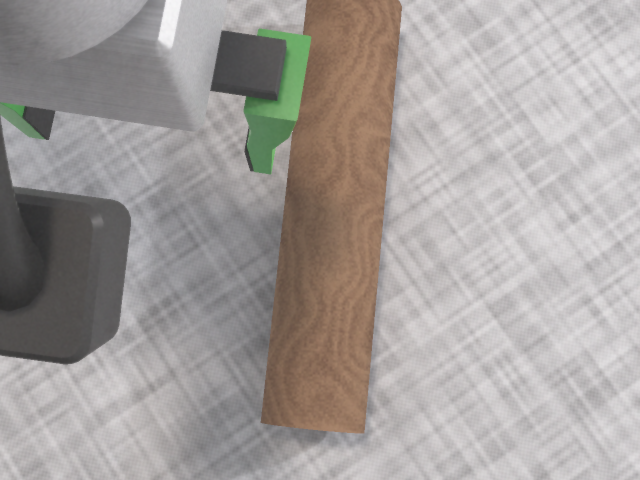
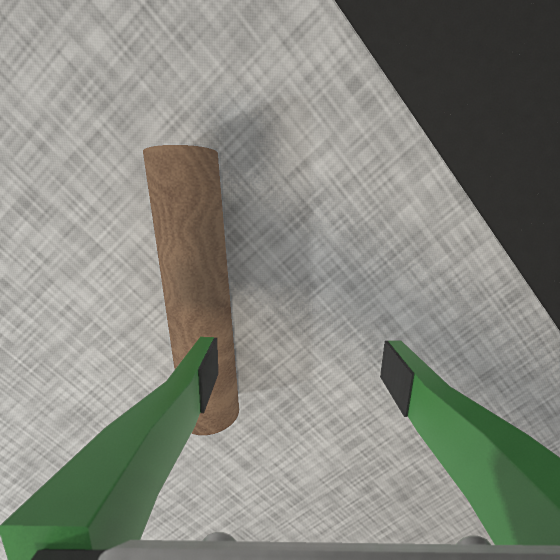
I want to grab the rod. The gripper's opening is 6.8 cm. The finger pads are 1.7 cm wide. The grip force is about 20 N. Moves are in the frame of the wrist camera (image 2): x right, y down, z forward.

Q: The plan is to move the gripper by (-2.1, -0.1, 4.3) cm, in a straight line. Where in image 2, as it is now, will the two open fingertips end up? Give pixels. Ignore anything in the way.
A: (197, 334) and (317, 336)

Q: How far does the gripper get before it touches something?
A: All the way
